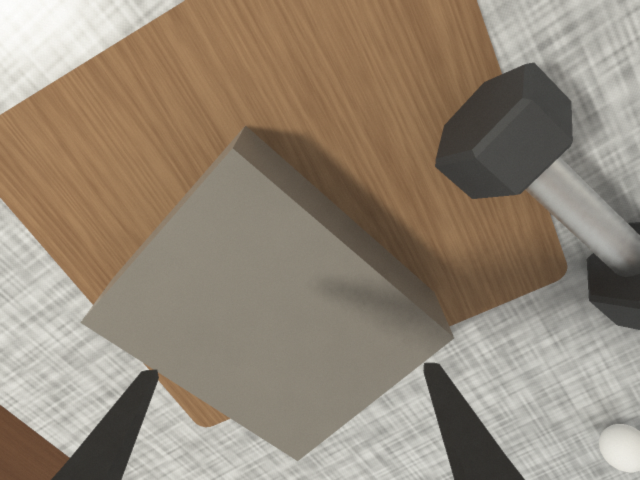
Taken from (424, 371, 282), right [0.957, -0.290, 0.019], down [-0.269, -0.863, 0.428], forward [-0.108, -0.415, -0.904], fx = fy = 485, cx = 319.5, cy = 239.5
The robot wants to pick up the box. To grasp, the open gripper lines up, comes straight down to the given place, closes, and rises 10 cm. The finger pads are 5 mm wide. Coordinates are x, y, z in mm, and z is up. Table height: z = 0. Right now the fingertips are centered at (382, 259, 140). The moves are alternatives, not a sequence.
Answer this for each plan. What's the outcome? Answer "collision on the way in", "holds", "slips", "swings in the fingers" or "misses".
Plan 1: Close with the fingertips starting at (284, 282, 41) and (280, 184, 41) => slips
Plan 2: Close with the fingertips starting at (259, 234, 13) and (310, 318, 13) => slips
